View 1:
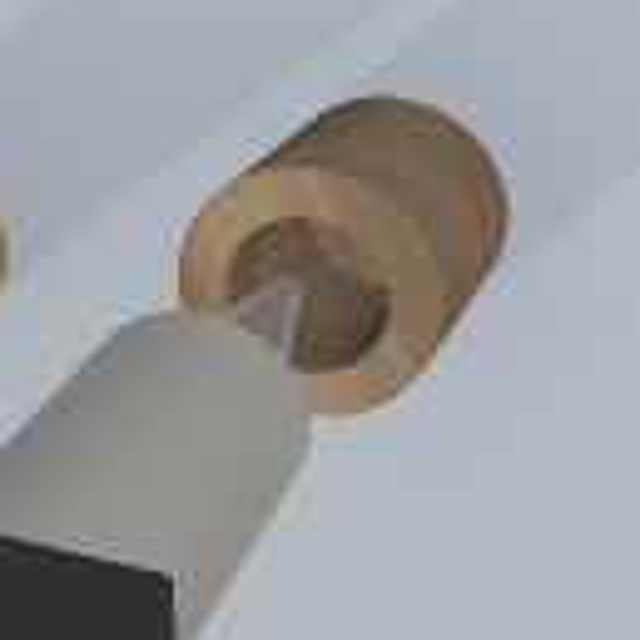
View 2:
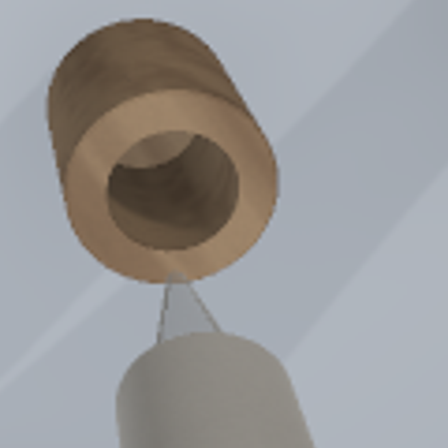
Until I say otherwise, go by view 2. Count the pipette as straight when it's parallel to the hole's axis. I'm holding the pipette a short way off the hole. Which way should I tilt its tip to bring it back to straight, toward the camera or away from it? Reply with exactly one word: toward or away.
toward
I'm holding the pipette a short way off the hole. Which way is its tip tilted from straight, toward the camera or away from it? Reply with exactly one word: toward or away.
away
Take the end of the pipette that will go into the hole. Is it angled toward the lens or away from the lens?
Away from the lens
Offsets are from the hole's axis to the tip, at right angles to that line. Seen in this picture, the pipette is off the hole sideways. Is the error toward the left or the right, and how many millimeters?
Toward the left, 3.3 mm
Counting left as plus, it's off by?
3.3 mm
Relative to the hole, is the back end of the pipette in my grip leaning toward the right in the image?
No
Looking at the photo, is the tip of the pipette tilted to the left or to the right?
To the right.
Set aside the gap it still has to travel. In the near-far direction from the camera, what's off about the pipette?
It's too far from the camera.
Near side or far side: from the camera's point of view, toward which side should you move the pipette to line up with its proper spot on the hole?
Near side
